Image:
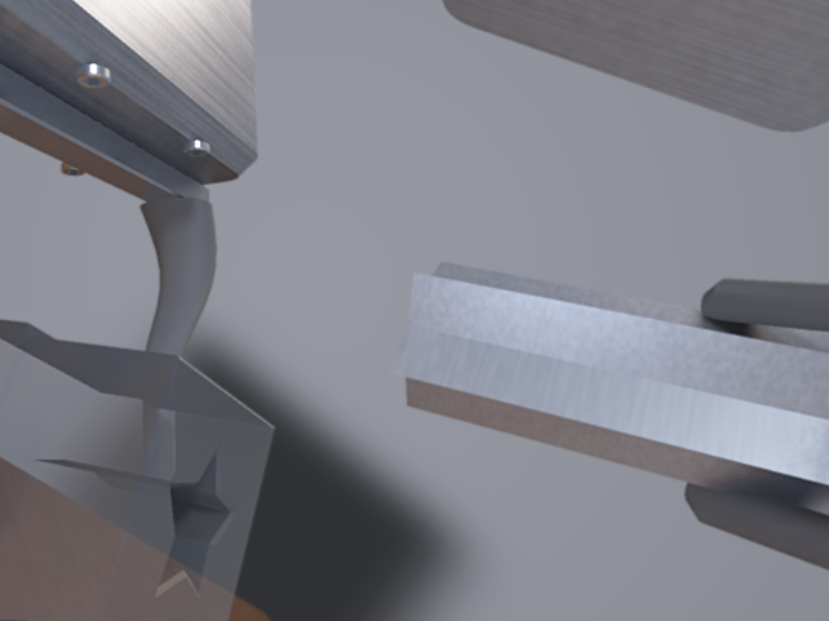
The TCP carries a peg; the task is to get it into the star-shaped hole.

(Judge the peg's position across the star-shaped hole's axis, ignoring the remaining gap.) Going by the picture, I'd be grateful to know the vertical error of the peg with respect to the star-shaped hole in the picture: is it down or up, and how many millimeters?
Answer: Up, 31.2 mm
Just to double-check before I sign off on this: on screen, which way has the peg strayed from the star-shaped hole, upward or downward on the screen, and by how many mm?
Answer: Upward, 31.2 mm
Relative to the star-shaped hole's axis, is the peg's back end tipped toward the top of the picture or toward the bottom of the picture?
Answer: Down
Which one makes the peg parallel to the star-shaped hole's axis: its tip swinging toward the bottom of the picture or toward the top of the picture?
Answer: Down
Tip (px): [418, 330]
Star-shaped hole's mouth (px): [200, 526]
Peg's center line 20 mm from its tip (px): [572, 365]
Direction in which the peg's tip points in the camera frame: [-0.90, -0.19, 0.39]
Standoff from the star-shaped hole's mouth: 28.8 mm
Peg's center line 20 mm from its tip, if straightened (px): [575, 346]
